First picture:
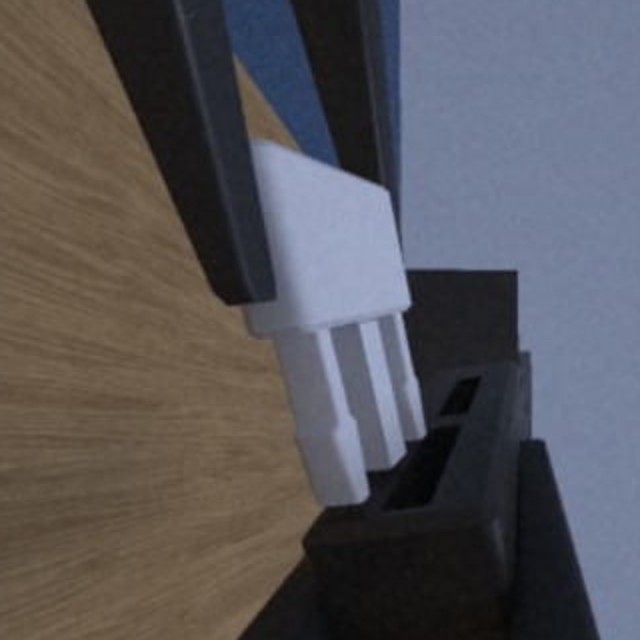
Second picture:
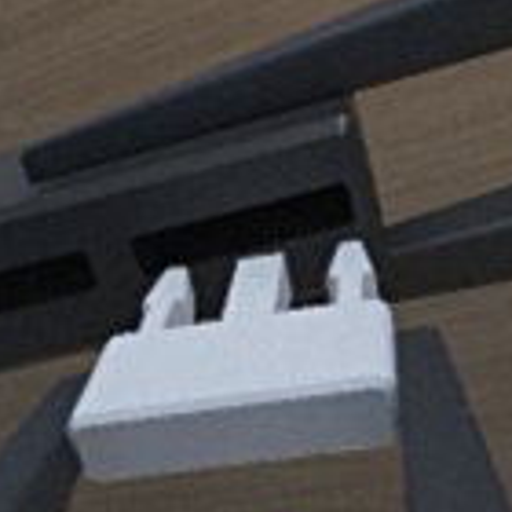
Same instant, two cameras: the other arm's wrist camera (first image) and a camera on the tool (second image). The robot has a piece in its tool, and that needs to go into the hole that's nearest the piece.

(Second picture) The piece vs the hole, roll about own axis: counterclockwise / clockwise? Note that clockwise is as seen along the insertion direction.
Clockwise
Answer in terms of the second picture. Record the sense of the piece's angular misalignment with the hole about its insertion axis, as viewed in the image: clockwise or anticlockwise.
clockwise
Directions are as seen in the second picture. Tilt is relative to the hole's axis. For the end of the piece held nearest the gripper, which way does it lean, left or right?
left
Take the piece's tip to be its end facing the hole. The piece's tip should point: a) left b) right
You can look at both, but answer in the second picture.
a
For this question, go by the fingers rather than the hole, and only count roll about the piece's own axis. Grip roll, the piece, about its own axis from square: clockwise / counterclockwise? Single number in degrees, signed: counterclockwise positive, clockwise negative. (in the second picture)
0
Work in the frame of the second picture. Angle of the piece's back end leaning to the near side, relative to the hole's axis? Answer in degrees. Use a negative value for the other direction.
-1
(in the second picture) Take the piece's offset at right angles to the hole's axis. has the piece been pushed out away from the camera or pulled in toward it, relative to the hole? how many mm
pushed out away from the camera, 6.7 mm
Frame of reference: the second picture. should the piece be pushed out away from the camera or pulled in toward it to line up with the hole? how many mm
pulled in toward the camera, 6.7 mm
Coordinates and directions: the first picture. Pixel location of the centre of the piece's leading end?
[381, 464]
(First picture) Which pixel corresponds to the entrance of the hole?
[429, 459]
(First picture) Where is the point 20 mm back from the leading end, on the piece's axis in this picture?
[354, 349]
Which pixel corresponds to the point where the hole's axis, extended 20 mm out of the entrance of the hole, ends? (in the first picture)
[404, 346]
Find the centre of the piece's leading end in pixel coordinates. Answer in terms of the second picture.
[265, 275]
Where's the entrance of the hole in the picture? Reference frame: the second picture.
[242, 230]
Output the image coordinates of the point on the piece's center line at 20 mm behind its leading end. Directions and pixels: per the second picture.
[253, 331]
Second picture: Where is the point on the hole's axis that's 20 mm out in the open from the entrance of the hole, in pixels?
[233, 280]
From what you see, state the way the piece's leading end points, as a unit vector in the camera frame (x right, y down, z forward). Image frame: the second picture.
[0.04, -0.44, 0.89]
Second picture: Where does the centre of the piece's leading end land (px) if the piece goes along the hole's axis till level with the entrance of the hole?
[265, 272]
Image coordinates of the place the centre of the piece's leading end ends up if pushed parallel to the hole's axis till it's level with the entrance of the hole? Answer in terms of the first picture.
[382, 468]
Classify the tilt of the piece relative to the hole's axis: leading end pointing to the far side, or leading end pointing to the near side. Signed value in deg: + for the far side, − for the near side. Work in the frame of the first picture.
-2
